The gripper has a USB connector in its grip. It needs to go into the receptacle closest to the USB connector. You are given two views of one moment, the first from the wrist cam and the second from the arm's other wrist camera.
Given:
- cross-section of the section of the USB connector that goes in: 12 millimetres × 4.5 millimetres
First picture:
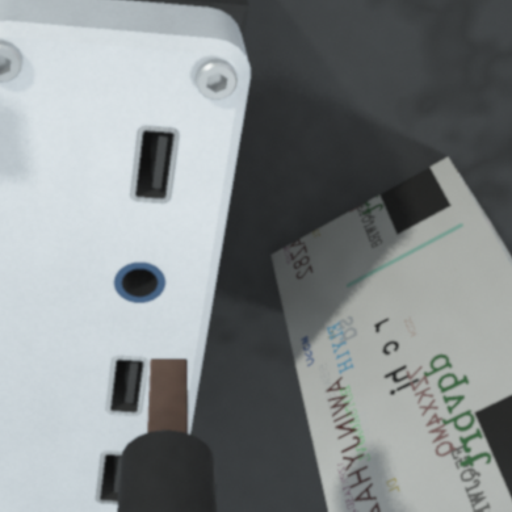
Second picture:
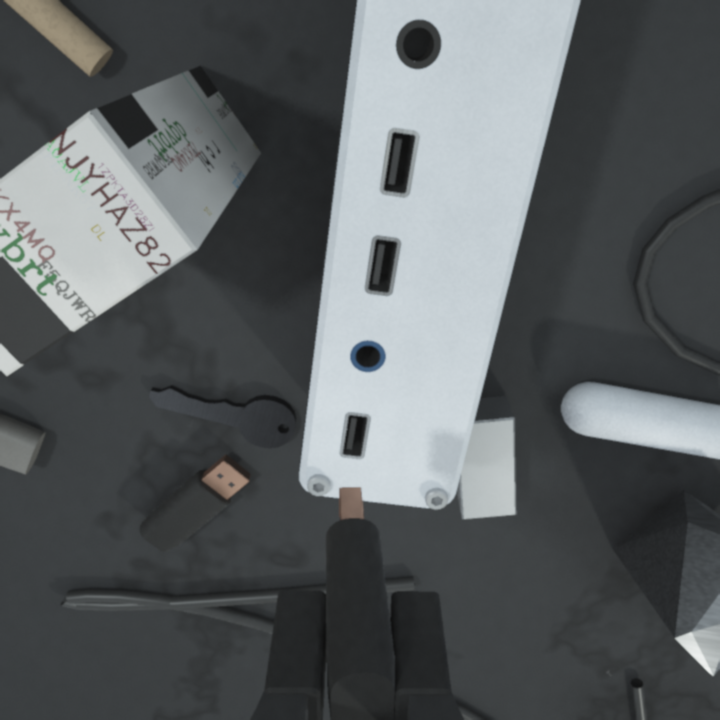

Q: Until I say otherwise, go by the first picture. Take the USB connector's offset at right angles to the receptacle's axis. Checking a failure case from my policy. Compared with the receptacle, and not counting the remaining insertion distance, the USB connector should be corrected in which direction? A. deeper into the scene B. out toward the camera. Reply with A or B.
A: B

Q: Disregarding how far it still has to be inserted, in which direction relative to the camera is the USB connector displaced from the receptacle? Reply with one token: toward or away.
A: away

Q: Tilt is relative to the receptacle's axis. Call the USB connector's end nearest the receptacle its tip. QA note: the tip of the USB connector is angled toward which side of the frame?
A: Right

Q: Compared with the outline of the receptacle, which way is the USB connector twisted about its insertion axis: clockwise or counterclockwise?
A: It's twisted counterclockwise.
